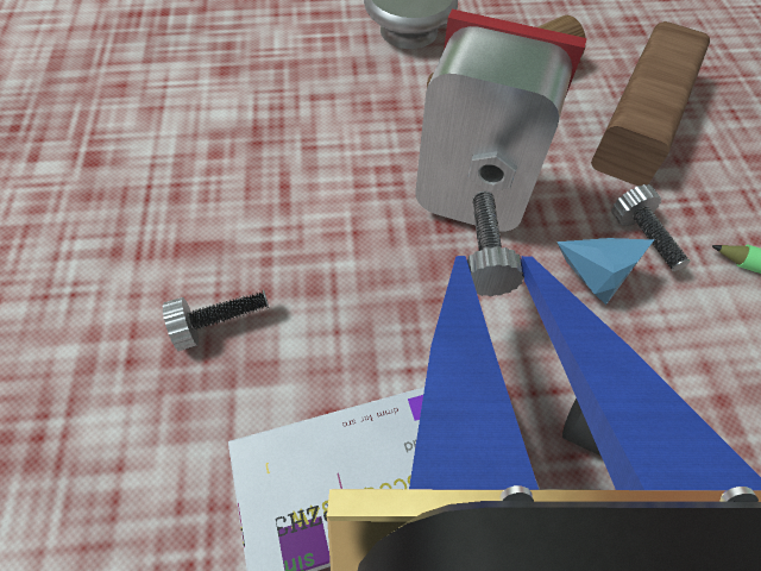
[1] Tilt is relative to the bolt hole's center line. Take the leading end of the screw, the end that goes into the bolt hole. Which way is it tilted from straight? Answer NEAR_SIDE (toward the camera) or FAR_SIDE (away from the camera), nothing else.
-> FAR_SIDE

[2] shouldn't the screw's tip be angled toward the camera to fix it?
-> yes

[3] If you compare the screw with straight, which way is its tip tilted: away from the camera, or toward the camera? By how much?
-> Away from the camera, 2.8 degrees

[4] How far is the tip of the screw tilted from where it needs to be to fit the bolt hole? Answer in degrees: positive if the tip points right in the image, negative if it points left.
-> -19.2°
